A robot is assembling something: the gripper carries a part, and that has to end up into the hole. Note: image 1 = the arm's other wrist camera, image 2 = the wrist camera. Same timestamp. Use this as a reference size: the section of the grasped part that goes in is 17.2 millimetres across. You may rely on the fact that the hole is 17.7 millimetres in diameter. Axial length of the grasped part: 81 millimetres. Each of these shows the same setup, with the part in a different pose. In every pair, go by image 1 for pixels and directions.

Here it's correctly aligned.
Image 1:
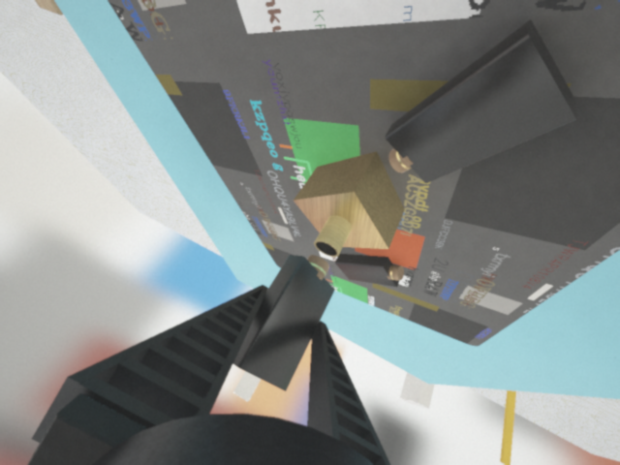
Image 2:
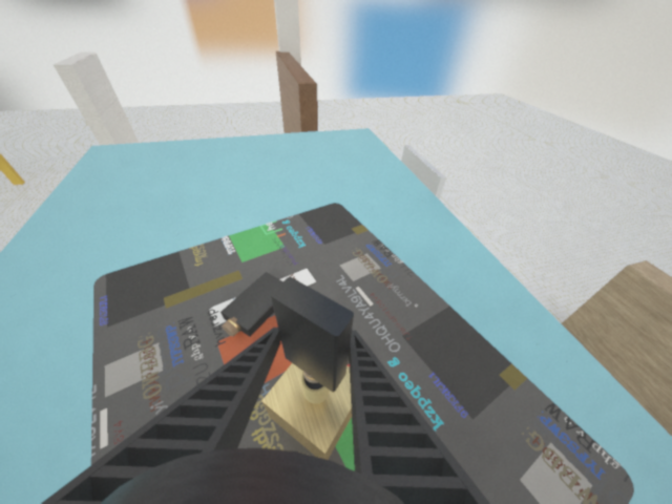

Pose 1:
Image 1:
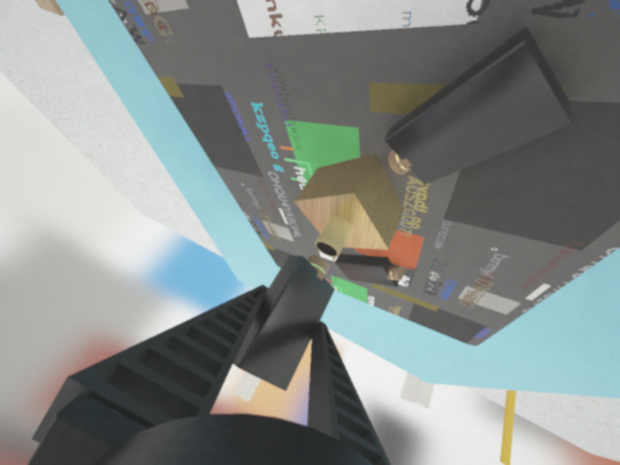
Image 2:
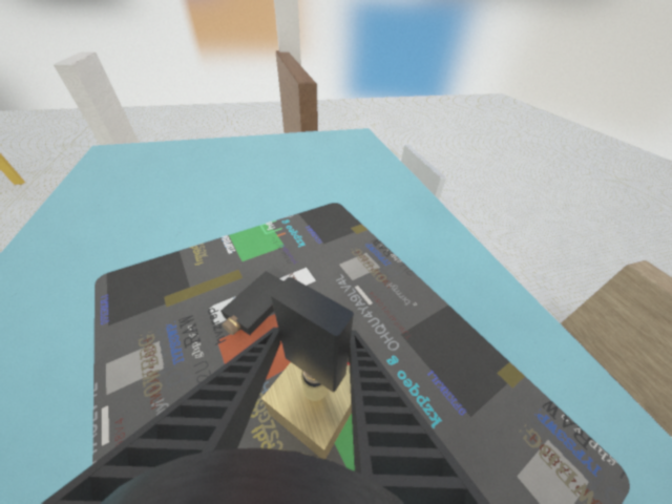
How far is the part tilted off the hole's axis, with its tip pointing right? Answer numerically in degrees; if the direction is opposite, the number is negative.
-0.2
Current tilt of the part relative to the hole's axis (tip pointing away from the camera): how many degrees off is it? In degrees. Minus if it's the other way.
-0.3

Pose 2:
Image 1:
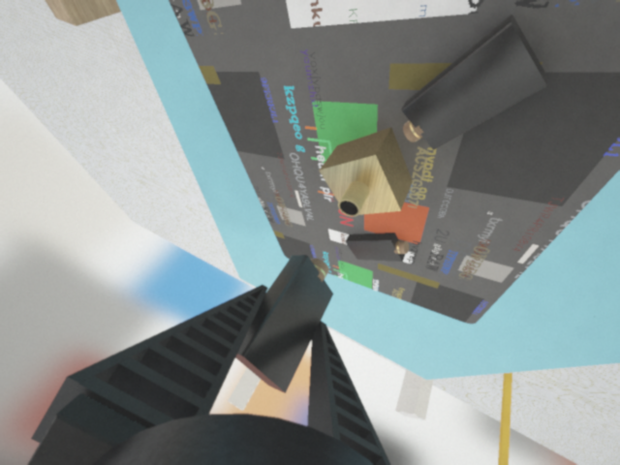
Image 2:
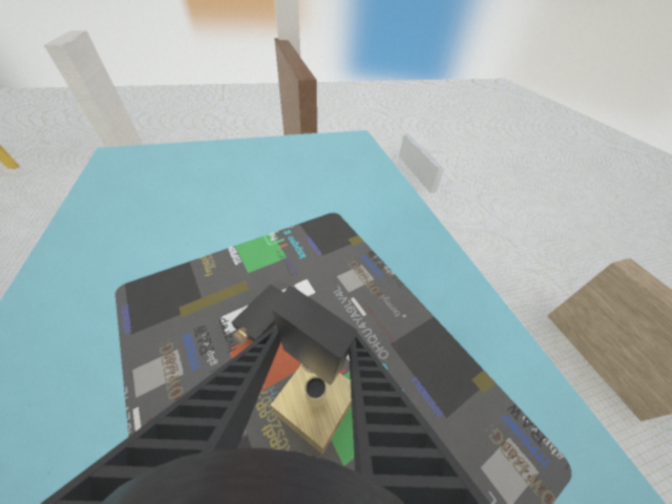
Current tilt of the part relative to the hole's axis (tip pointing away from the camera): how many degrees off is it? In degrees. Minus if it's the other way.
+7.6
